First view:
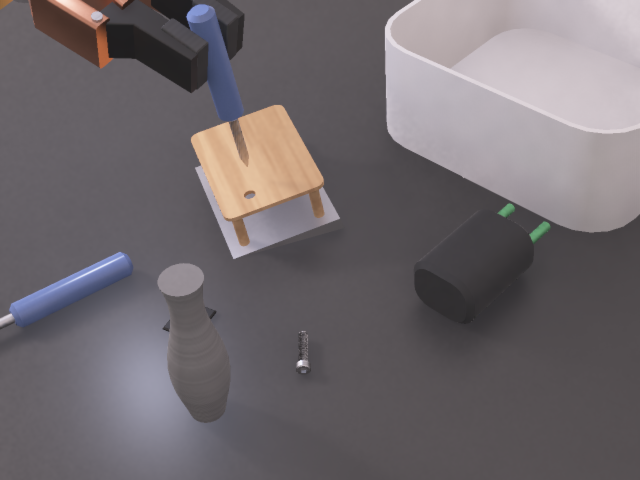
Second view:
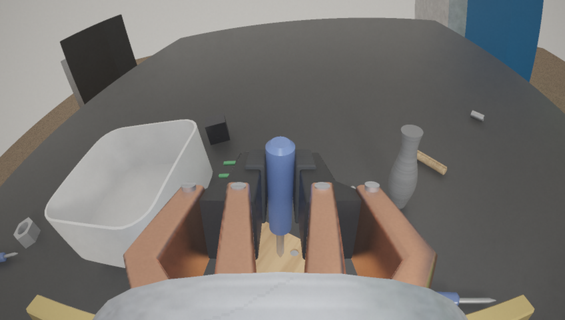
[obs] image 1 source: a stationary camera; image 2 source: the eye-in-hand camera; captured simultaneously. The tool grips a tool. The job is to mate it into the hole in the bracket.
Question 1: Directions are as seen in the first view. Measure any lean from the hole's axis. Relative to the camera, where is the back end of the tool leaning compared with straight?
Toward the camera
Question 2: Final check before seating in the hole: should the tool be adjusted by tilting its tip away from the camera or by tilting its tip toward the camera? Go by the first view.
It should be adjusted by tilting its tip 2° toward the camera.
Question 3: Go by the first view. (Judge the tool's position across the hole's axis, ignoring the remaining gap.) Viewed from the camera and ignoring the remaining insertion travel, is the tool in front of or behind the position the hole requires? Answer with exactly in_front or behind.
behind
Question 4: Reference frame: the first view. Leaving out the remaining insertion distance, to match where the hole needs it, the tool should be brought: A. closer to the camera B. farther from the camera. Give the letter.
A
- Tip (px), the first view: [247, 166]
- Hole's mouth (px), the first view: [249, 194]
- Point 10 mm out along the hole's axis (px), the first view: [244, 178]
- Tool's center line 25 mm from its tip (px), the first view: [234, 125]
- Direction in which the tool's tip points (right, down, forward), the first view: [0.16, 0.66, 0.73]
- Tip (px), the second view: [280, 257]
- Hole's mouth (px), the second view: [294, 252]
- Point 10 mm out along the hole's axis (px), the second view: [294, 244]
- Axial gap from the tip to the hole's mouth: 6.9 mm
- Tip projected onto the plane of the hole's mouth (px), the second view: [280, 262]
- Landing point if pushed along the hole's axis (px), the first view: [250, 177]
